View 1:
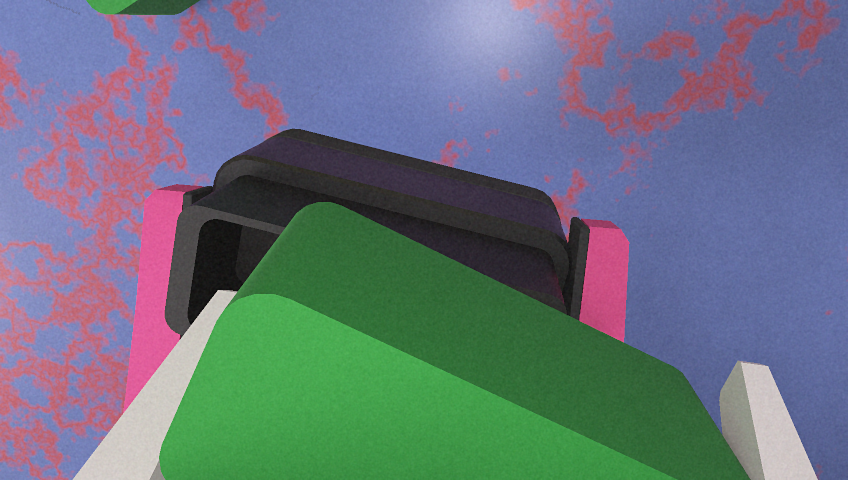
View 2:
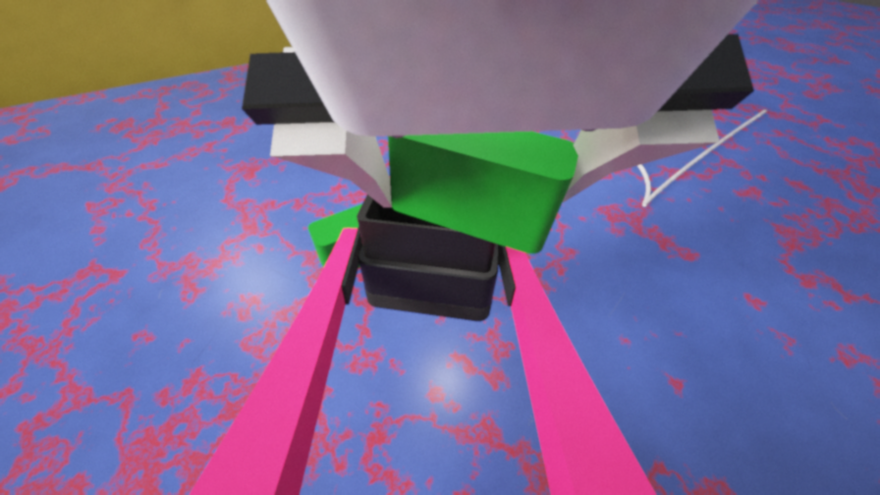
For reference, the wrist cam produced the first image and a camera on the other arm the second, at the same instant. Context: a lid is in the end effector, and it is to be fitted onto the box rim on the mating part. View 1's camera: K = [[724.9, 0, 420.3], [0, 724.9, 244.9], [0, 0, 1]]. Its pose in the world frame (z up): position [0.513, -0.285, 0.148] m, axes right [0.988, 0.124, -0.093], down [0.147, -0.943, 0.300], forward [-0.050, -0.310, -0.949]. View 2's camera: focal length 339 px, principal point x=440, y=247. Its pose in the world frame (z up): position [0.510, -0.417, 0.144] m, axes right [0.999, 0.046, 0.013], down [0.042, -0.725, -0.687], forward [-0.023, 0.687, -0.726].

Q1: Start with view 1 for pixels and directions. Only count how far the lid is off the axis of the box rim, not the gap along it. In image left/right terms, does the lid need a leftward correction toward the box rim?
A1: Yes
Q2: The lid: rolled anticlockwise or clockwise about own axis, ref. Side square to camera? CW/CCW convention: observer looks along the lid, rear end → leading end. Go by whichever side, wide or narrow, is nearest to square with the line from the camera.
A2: clockwise
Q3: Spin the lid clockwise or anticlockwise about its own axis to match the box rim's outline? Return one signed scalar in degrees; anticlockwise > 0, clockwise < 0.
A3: 13.2
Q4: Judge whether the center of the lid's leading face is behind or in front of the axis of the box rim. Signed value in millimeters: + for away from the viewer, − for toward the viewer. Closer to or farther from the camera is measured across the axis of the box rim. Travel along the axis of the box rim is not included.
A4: 1.3
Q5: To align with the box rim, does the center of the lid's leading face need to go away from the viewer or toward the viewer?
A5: toward
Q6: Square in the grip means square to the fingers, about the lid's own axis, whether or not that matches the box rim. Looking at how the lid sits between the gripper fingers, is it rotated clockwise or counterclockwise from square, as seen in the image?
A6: Clockwise
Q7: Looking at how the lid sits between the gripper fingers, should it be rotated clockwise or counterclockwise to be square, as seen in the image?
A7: Counterclockwise
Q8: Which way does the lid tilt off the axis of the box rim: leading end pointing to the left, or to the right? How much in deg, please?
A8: left, 3.2 degrees
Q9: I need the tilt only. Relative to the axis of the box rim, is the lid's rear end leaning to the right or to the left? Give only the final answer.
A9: right
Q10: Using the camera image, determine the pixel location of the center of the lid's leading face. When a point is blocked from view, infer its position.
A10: x=469, y=360
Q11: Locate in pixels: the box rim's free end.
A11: x=360, y=315
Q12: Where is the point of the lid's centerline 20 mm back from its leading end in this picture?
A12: x=474, y=454
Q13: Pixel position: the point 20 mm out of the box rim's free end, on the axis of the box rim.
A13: x=326, y=390
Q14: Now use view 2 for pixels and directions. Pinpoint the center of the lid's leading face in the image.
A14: x=469, y=212
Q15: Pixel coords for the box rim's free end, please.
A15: x=429, y=211
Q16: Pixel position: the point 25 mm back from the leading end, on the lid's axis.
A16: x=480, y=148
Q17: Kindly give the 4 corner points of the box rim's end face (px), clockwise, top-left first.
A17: x=369, y=189, x=499, y=203, x=497, y=236, x=354, y=219
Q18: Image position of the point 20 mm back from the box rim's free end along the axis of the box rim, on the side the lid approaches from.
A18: x=428, y=162
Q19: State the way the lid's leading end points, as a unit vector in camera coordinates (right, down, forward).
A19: [-0.07, 0.68, 0.73]
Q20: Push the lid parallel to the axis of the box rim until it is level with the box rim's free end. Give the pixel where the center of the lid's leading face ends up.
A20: x=469, y=217
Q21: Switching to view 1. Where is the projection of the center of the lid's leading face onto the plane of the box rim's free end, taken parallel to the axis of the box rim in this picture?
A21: x=470, y=352
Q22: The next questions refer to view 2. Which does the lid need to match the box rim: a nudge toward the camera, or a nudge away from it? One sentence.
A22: It needs a nudge away from the camera.
